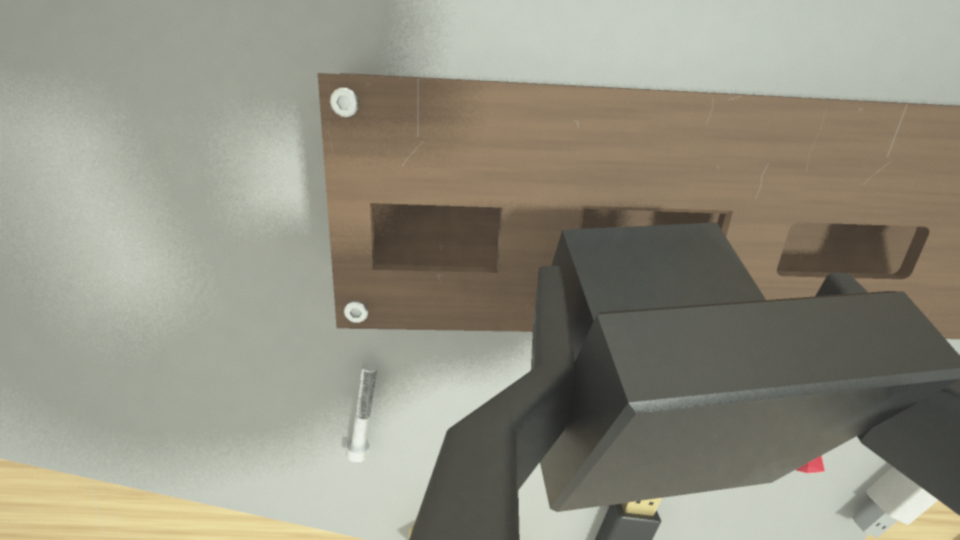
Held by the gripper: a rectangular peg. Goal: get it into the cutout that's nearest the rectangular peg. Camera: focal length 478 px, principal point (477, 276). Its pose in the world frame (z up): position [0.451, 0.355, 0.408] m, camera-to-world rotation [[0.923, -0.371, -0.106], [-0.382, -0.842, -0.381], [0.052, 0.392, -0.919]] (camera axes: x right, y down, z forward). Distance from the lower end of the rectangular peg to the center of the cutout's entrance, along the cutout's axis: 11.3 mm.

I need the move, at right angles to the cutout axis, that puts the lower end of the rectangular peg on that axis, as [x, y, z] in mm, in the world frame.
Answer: [8.1, -7.3, 0.0]
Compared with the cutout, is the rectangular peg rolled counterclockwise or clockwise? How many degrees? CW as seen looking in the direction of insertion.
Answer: counterclockwise, 1°
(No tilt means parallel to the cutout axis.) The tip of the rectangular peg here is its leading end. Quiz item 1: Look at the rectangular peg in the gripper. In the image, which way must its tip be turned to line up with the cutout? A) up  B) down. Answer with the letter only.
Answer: B
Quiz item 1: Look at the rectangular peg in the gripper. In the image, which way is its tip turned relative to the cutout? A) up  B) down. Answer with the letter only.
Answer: A
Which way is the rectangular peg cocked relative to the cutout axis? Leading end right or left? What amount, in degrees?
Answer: left, 5°
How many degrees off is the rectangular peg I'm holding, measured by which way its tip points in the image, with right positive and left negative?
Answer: -5°
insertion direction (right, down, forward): [-0.05, -0.39, 0.92]
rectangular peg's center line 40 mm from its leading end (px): (705, 419)
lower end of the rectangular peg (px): (627, 248)
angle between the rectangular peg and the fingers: 16°
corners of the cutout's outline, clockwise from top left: (585, 209), (728, 214), (711, 279), (575, 275)
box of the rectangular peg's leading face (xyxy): [552, 222, 706, 271]
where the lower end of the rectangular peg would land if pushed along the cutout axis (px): (611, 232)
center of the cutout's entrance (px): (650, 245)
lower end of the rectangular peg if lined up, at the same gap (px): (669, 262)
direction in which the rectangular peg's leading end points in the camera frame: [-0.14, -0.77, 0.62]
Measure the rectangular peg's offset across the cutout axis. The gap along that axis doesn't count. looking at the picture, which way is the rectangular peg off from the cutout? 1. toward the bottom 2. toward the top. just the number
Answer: 2
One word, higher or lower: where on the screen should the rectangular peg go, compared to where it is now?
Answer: lower
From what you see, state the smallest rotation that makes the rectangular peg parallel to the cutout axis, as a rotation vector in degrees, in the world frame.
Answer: [-28, 6, 0]
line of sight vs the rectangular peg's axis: 54°
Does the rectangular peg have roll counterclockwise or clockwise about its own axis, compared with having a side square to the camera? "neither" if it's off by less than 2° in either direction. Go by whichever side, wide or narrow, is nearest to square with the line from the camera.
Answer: clockwise
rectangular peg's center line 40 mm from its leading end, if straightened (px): (720, 339)
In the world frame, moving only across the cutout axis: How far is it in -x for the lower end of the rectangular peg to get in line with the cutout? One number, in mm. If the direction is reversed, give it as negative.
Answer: -8
